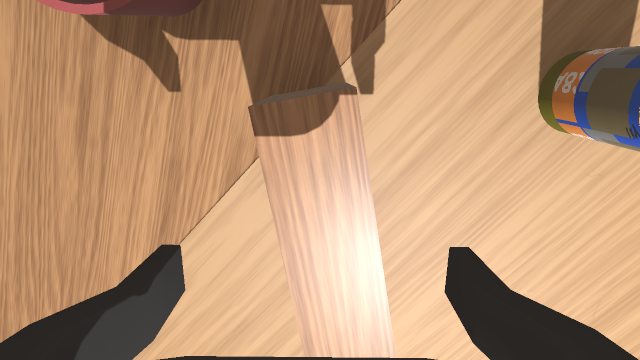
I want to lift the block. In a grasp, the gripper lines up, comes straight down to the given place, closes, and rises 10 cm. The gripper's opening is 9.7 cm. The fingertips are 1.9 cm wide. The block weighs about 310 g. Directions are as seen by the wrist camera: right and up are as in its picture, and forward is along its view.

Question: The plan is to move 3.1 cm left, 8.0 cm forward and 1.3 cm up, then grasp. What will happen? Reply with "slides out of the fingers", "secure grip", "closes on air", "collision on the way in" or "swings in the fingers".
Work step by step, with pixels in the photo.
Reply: Open fingertips: (179, 214) and (346, 215)
Their height above the table: 3.8 cm
Way in: a finger hits the block at (353, 226).
Answer: collision on the way in

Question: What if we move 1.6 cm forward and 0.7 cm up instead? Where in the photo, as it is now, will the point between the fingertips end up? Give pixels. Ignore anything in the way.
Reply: (315, 243)

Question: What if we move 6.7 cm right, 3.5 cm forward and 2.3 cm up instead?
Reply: (462, 200)
